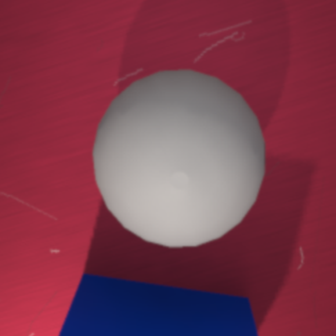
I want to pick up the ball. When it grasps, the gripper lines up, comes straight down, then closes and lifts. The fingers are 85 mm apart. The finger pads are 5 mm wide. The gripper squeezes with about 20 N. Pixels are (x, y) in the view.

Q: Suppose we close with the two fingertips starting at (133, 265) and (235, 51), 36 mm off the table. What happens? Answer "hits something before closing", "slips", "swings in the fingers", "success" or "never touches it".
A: success
